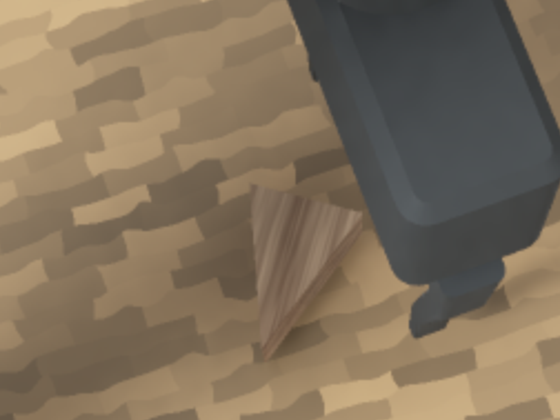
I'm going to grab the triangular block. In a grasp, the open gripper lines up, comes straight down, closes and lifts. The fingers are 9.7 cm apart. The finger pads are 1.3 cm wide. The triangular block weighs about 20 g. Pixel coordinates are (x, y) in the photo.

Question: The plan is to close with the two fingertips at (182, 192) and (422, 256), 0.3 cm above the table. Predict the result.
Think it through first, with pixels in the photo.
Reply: Way in: clear.
The fingers overlap it by 2.2 cm from their tips.
Width at the pads: 4.3 cm
Once gripped, the pads press on it head-on.
Weight: about 20 g
Center of mass: (292, 257), 1.8 cm horizontally from the middle of where it's gripped
The pads can hold that.
Answer: It's held firmly, and lifts cleanly.
